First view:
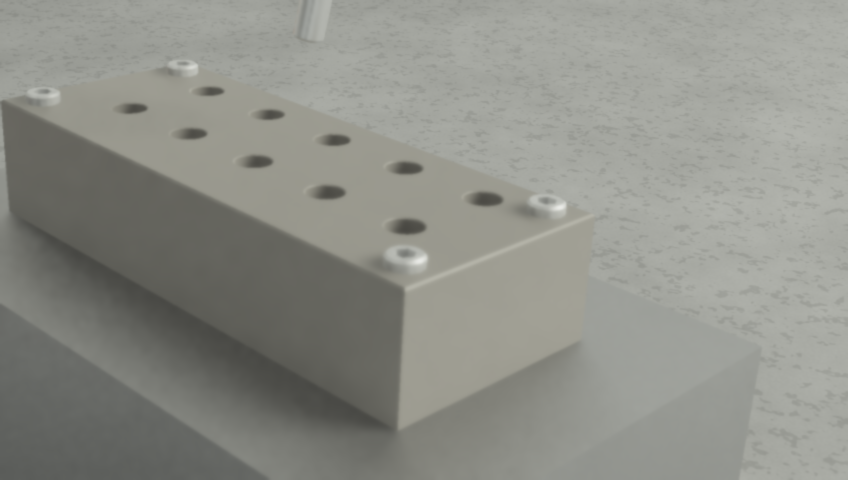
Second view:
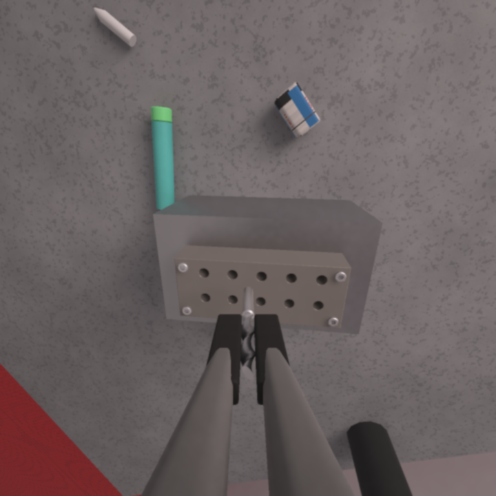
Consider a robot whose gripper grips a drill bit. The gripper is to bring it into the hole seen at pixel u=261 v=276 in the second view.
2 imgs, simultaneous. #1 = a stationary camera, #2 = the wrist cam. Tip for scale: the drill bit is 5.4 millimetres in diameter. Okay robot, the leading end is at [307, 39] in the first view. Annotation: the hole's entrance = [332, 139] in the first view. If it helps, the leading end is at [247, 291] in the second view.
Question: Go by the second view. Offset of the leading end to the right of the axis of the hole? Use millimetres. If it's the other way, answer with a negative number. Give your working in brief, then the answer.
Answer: Leading end at [247, 291], hole at [261, 276]
Gap along the axis ≈ 16.7 mm
Pushed straight in, it lands at [250, 276]
Its miss has a component of 10.4 px left
Scale that way ≈ 1.66 px/mm
Offset = 10.4 / 1.66 = 6.3 mm
=> -6.3
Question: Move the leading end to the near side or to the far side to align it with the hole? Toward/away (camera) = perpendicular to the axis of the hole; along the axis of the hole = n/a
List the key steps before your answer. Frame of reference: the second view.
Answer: The second view: leading end at [247, 291], hole at [261, 276]
The first view: leading end at [307, 39], hole at [332, 139]
Let g be the gap along the axis, d the offset away from the second view's camera, and s the offset to the right in the second view
s ≈ -6.3 mm
In the second view it looks 8.6 mm out along the axis: 0.47 g + 0.88 d + 0.04 s = 8.6
In the first view it looks 17.2 mm out along the axis: 0.94 g - 0.19 d - 0.27 s = 17.2
Solving: g = 16.7 mm, d = 1.1 mm
=> near side
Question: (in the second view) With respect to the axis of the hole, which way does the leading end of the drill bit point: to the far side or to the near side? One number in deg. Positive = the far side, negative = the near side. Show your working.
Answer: If it were straight, the drill bit would be seen about 32° from end-on
It's seen about 22° from end-on
Its tail end leans 32 - 22 = 10° to the near side, so its leading end points to the far side
=> 10
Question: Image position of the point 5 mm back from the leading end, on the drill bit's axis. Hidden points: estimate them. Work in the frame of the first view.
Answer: [313, 11]
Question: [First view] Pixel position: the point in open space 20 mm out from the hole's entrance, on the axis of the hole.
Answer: [335, 27]
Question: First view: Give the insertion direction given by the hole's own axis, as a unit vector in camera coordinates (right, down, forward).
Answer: [-0.05, 0.92, 0.40]
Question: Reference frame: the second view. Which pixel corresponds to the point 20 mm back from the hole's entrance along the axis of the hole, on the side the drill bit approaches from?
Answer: [259, 294]
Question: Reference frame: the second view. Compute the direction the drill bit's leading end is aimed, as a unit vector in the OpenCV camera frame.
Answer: [0.00, -0.22, 0.98]
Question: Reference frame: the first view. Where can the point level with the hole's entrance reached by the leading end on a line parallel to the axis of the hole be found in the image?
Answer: [305, 130]
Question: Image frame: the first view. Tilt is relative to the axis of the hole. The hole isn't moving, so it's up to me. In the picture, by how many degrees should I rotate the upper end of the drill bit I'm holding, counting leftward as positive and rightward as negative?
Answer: 11°
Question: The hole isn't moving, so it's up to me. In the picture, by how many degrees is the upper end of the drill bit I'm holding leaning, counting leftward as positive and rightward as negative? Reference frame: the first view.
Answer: -11°
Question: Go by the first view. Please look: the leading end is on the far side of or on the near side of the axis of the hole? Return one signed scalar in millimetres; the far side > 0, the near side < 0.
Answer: 4.4
